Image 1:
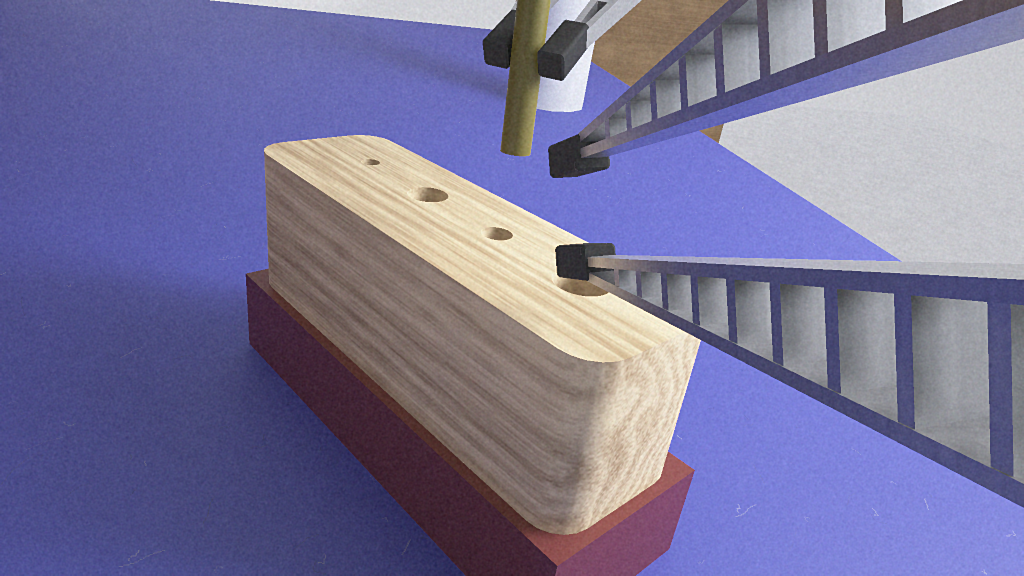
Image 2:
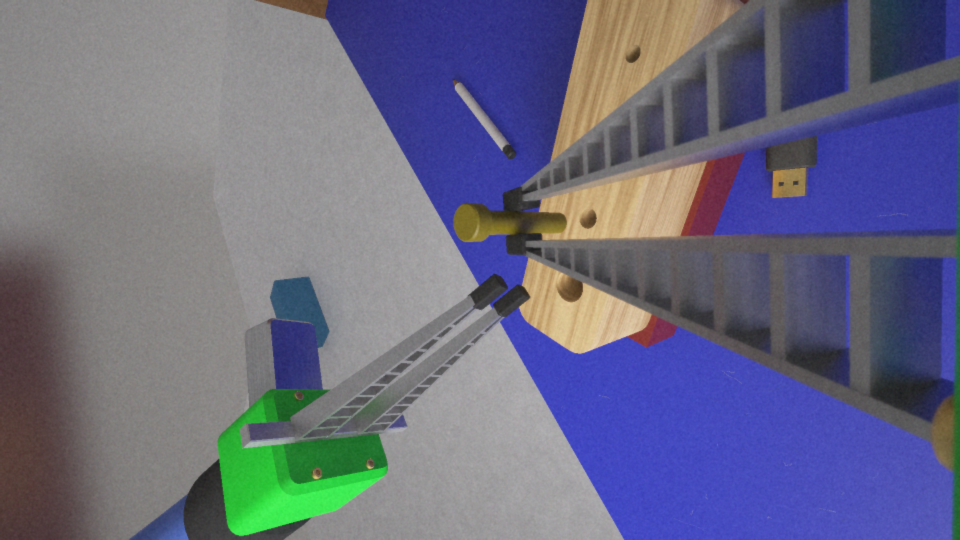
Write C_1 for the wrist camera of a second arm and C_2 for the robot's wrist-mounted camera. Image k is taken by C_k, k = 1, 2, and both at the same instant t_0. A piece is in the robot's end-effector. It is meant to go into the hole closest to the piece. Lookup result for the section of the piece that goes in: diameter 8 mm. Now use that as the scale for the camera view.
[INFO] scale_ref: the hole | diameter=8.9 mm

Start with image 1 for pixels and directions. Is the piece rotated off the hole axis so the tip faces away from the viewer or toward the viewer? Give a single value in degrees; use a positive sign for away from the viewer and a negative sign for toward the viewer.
-4
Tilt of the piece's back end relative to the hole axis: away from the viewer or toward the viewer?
Away
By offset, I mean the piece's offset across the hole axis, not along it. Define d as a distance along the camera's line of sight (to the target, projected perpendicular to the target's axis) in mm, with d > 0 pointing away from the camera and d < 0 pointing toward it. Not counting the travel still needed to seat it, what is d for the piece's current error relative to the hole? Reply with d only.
1.7
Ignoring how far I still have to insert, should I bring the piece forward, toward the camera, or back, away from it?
I should bring it forward.
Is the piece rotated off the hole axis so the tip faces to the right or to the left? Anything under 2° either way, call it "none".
none
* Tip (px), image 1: (515, 152)
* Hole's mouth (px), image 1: (496, 233)
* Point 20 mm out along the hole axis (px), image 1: (505, 163)
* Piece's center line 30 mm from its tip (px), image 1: (530, 30)
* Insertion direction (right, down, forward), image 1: [-0.13, 0.88, 0.46]
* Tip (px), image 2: (558, 222)
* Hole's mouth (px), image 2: (587, 218)
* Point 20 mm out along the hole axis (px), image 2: (557, 220)
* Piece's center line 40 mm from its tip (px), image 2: (484, 222)
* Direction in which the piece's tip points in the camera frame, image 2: [0.72, -0.07, 0.69]
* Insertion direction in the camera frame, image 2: [0.76, -0.11, 0.64]
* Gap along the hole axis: 22.7 mm
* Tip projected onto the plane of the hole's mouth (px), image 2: (592, 220)
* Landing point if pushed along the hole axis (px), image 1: (504, 232)
